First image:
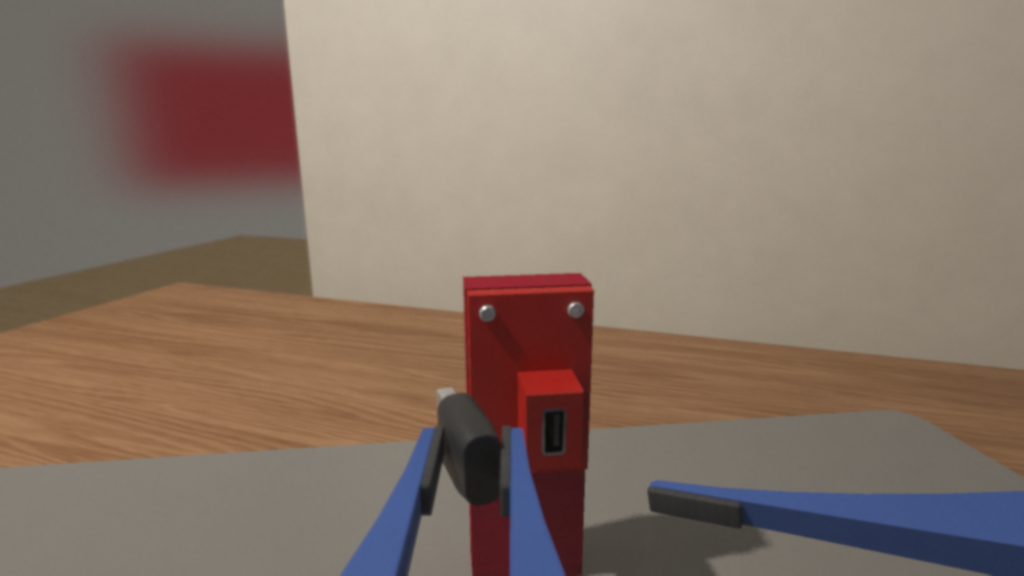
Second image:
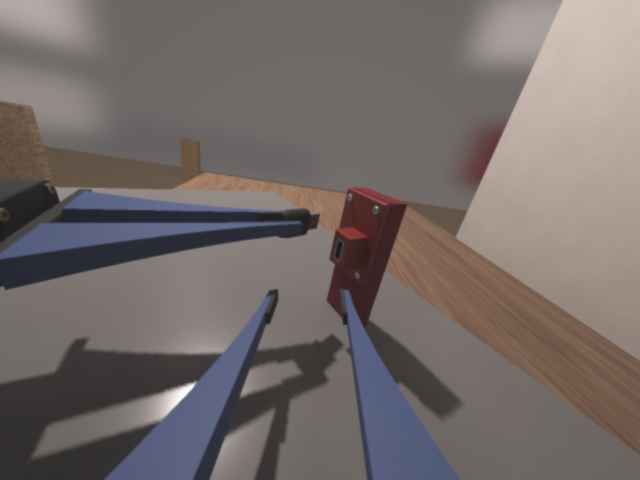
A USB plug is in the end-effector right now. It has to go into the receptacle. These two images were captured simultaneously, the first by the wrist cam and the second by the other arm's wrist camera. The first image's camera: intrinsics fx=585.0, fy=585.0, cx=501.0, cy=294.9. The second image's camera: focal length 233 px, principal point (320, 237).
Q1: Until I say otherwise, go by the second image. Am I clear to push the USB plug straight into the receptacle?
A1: No. Tilt the USB plug's back end 4° toward the top of the picture and 13° away from the viewer, pivoting on its tip. Shift the USB plug 22.1 mm toward the bottom of the picture and 21.8 mm toward the viewer. Then slide it straight in.
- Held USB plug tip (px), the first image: (444, 409)
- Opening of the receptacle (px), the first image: (554, 432)
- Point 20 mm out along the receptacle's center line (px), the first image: (569, 472)
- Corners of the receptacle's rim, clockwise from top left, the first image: (544, 411), (563, 410), (563, 452), (544, 453)
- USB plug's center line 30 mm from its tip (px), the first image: (478, 463)
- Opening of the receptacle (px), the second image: (338, 250)
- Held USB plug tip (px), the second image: (316, 220)
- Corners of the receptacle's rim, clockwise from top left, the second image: (338, 239), (343, 243), (339, 260), (334, 256)
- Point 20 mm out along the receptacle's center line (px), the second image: (313, 253)
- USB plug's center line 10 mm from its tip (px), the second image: (306, 221)
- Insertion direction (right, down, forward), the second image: [0.83, -0.08, 0.55]
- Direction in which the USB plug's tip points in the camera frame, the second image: [0.68, -0.15, 0.72]
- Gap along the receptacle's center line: 0.8 mm
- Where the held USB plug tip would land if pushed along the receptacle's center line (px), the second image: (317, 220)
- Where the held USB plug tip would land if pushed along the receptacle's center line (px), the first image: (444, 407)
